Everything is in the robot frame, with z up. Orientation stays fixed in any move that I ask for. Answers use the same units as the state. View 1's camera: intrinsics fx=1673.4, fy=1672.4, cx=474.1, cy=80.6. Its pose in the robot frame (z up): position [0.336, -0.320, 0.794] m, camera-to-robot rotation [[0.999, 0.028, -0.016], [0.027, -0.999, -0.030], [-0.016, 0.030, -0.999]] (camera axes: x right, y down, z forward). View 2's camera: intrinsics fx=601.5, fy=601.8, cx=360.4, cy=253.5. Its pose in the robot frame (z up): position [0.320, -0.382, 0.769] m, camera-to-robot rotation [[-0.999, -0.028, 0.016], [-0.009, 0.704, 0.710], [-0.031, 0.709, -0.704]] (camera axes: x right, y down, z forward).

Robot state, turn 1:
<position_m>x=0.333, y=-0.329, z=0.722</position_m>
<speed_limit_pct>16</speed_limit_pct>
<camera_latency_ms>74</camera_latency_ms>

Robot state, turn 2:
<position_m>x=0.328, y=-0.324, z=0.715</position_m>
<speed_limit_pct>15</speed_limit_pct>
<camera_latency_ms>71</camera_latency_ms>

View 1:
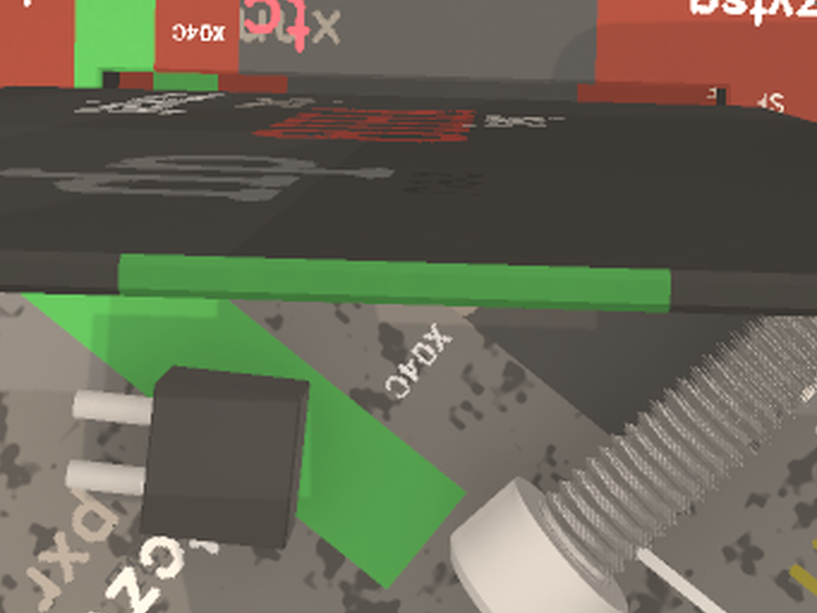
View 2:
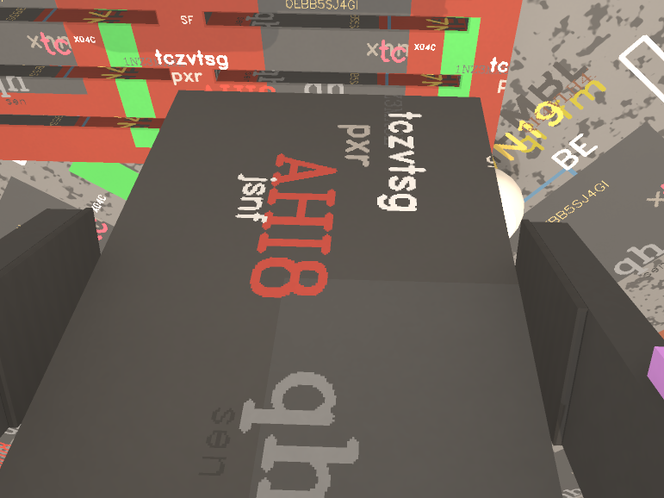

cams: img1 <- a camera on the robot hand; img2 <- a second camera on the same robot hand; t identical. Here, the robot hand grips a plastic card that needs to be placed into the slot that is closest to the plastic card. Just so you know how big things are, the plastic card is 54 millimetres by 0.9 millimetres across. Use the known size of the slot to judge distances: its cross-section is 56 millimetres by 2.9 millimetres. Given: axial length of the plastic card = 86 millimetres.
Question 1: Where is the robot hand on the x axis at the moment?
0.328 m

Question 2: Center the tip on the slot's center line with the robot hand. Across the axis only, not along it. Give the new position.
x=0.328, y=-0.325, z=0.715
